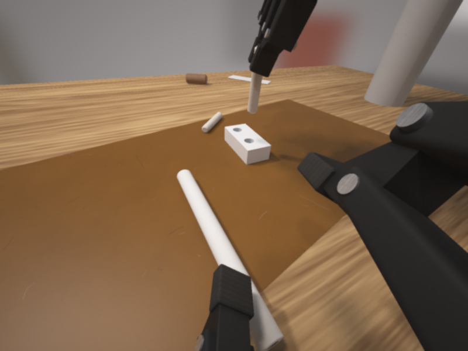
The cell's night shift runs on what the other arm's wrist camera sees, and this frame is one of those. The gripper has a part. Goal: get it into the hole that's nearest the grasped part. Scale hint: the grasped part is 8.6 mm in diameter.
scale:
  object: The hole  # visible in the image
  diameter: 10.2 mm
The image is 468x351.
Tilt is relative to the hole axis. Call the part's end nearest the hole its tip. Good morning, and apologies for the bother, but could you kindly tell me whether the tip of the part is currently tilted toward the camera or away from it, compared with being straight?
Away
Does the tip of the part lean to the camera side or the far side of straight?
It leans to the far side, by 10.1°.
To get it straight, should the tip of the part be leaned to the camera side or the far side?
Lean it 10.1° to the camera side.
